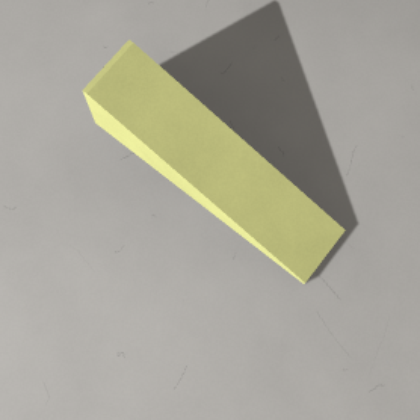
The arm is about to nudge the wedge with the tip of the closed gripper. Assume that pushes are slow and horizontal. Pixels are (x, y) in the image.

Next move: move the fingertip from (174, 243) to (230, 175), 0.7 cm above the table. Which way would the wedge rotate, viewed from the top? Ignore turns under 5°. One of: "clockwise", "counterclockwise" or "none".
counterclockwise
